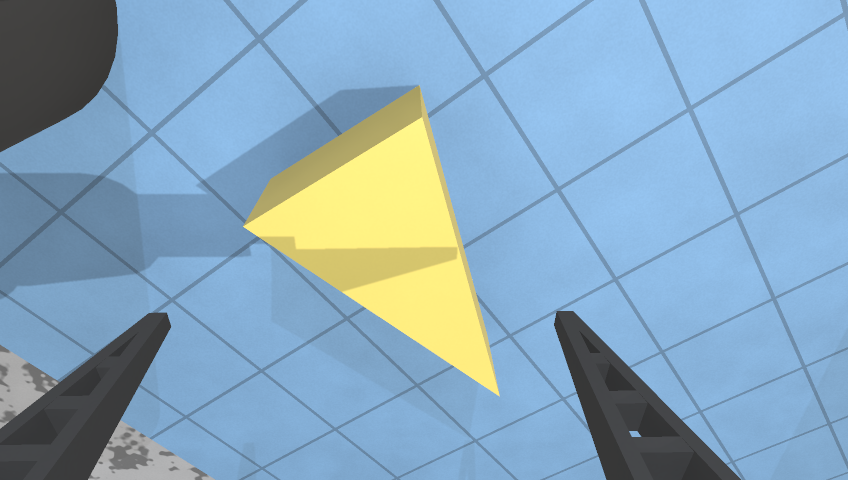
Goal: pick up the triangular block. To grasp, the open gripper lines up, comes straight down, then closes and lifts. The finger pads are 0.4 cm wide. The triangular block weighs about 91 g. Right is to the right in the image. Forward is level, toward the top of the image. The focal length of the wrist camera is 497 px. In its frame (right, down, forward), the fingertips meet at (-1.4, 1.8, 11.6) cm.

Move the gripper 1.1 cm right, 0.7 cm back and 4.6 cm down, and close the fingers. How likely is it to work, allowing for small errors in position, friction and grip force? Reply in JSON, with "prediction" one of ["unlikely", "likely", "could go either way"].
{"prediction": "likely"}

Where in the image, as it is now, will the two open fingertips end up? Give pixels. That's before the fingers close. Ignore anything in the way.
(269, 240) and (550, 241)

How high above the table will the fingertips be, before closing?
2.0 cm

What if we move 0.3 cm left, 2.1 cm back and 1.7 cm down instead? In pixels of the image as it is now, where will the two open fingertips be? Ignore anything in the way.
(202, 337) and (519, 335)

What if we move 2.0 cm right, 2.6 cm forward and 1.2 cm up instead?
(211, 249) and (693, 249)

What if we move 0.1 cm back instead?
(170, 324) and (554, 322)

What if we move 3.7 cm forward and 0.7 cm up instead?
(99, 187) and (589, 189)

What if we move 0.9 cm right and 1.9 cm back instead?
(224, 378) and (579, 375)

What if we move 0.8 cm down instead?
(180, 298) and (545, 297)

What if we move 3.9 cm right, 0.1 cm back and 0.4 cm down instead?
(340, 306) and (706, 305)

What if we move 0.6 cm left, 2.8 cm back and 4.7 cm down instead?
(229, 295) and (492, 294)
